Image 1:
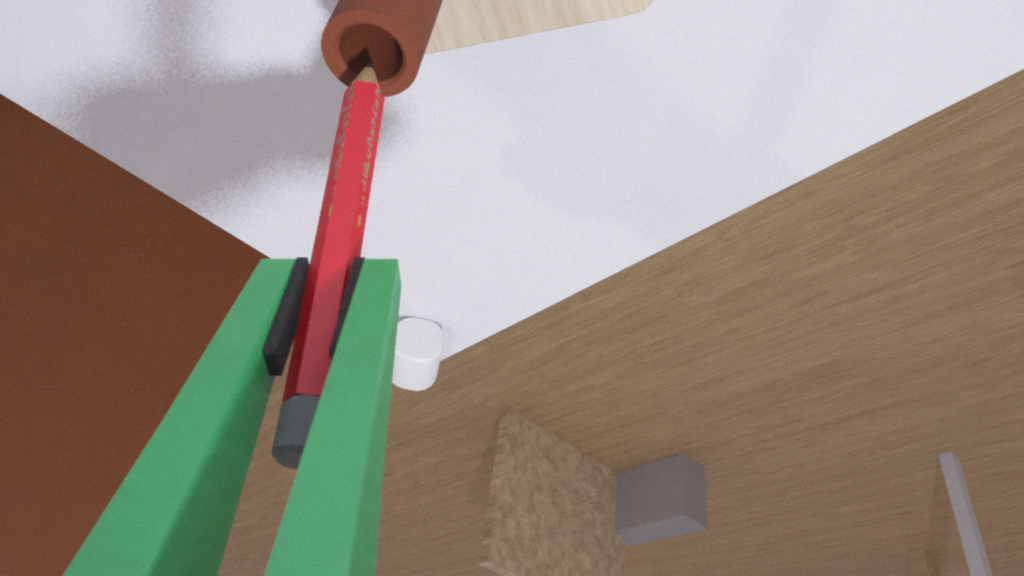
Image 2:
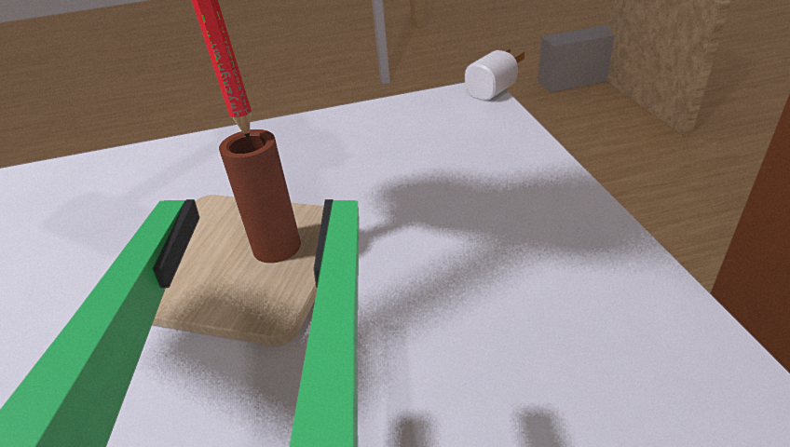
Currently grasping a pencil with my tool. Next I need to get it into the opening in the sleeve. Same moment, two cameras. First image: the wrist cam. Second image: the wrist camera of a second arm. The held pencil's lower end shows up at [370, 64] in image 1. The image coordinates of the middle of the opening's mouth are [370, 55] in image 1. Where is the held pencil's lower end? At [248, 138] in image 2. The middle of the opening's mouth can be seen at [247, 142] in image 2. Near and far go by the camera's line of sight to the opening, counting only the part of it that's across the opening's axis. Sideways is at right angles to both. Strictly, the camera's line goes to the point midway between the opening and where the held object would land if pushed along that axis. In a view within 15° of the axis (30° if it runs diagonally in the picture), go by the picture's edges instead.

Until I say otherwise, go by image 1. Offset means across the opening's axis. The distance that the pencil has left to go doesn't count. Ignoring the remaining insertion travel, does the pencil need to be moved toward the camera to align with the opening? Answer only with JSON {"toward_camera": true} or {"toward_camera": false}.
{"toward_camera": true}
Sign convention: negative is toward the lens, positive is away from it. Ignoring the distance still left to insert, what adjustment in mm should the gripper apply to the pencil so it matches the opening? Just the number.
-1.4
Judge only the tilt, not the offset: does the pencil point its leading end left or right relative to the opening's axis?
left
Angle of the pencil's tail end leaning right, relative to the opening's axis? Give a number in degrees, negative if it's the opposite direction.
8
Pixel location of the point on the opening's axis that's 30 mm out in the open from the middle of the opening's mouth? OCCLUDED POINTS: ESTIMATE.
[338, 131]
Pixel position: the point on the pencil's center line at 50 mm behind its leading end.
[343, 213]
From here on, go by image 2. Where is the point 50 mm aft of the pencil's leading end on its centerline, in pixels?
[212, 24]
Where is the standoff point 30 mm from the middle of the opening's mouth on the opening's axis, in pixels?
[229, 80]
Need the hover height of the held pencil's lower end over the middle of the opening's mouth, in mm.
1.4 mm
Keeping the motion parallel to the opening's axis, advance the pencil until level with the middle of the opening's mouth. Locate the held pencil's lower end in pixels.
[249, 141]
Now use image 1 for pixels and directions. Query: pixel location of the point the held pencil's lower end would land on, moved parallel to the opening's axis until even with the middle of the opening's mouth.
[371, 61]
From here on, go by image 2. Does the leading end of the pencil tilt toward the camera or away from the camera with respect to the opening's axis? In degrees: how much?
toward, 8°
